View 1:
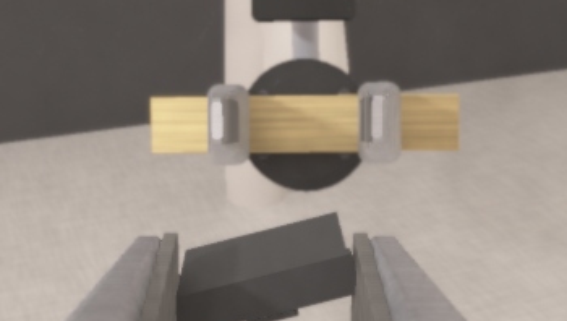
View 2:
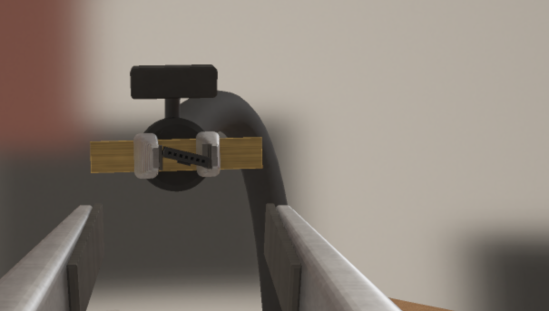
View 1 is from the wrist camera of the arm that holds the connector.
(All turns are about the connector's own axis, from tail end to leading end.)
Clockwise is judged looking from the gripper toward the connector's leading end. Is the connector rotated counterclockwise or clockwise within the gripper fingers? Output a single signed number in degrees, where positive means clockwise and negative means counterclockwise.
-15

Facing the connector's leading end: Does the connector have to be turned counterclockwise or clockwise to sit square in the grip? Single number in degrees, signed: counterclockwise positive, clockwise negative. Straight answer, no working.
15

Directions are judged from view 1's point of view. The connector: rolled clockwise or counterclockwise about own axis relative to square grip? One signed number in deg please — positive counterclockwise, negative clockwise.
15

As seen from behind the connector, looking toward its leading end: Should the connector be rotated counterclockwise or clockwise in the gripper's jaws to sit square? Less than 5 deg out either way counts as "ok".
Clockwise
